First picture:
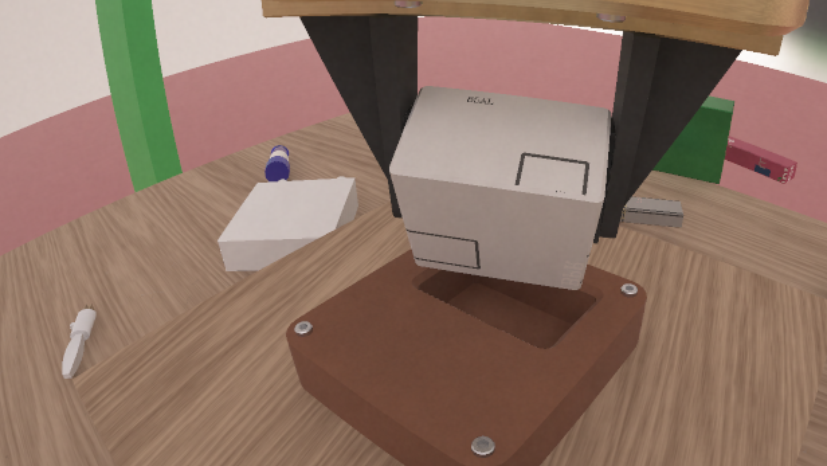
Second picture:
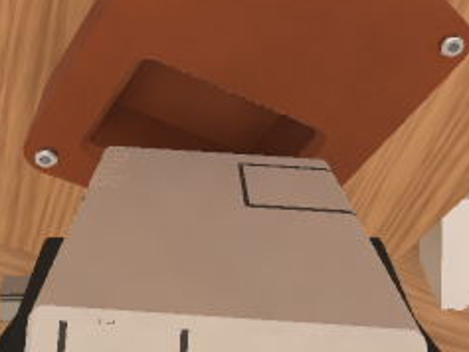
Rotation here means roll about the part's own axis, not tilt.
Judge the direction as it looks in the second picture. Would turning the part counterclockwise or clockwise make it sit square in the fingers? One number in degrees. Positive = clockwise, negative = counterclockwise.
-3
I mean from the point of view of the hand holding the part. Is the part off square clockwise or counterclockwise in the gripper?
clockwise
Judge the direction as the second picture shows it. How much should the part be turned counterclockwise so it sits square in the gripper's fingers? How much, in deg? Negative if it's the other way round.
3
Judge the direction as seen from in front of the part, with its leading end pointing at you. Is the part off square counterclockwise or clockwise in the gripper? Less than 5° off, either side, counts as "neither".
neither
